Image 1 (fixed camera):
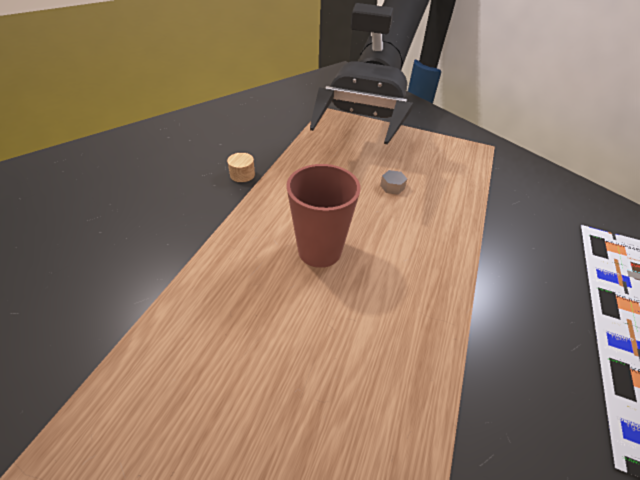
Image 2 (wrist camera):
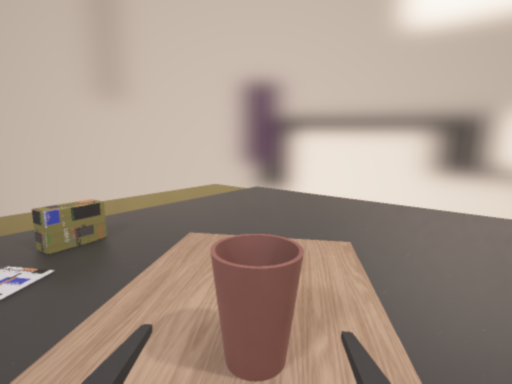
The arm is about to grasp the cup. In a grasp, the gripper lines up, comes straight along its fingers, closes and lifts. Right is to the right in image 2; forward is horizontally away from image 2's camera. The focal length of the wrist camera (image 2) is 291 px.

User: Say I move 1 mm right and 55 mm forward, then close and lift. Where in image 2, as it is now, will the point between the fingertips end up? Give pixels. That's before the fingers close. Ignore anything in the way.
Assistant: (249, 274)

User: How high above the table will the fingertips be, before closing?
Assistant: 96 mm

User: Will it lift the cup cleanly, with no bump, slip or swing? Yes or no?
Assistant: No

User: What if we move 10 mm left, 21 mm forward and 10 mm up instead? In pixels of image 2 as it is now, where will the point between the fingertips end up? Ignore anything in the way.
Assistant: (227, 287)

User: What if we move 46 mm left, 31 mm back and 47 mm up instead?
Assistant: (97, 259)

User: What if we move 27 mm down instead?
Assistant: (245, 383)

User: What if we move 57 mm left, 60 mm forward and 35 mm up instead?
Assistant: (159, 217)

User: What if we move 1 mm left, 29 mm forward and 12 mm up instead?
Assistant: (245, 276)

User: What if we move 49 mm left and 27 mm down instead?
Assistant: (139, 381)

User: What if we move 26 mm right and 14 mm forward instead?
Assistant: (299, 313)

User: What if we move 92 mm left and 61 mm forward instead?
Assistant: (107, 269)
